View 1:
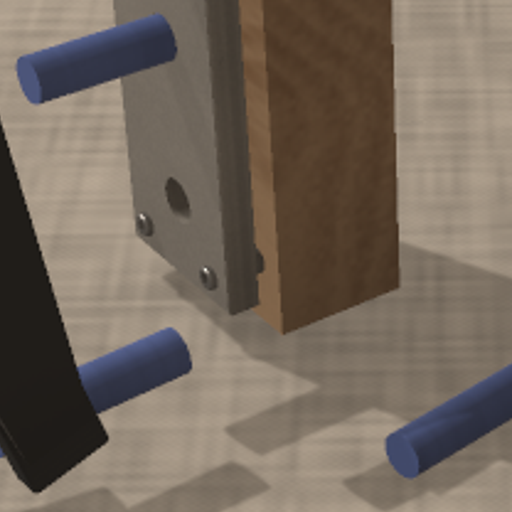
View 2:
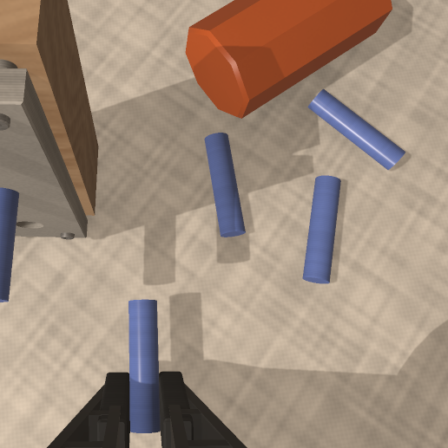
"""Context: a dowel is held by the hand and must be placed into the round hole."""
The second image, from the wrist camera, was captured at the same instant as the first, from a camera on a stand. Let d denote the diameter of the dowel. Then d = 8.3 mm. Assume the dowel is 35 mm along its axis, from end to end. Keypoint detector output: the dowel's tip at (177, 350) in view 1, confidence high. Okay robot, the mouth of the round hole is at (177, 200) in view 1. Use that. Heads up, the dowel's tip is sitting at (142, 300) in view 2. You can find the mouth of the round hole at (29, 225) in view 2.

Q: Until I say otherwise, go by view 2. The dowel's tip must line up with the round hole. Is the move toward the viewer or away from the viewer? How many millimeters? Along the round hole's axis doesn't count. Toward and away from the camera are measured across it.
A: 0 mm
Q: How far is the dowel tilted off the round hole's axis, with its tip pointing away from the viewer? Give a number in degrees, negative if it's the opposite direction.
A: 0
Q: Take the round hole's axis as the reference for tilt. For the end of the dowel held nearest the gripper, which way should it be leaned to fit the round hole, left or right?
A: left
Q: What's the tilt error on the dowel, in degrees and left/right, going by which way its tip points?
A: 3° left
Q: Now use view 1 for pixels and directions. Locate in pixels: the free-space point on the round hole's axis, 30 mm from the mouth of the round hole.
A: (24, 255)
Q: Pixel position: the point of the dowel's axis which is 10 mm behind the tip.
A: (125, 373)
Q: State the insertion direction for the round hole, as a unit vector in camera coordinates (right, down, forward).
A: [0.78, -0.34, 0.52]
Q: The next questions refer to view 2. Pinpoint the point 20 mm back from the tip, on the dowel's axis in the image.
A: (144, 373)
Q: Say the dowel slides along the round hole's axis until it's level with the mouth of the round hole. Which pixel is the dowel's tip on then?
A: (144, 231)
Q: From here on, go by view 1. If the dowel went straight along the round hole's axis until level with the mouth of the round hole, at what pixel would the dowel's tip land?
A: (284, 307)
